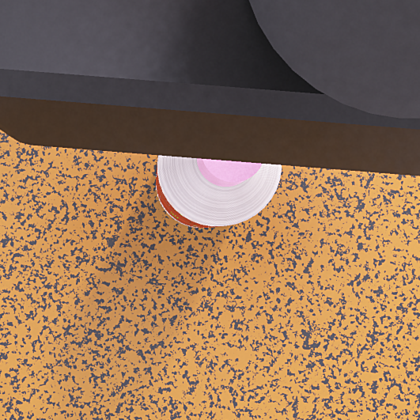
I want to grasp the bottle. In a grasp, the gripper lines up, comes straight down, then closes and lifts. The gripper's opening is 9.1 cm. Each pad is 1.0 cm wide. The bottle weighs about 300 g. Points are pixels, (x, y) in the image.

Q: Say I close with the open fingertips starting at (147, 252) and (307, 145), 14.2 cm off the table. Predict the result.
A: A finger catches its edge, and pushes it aside.
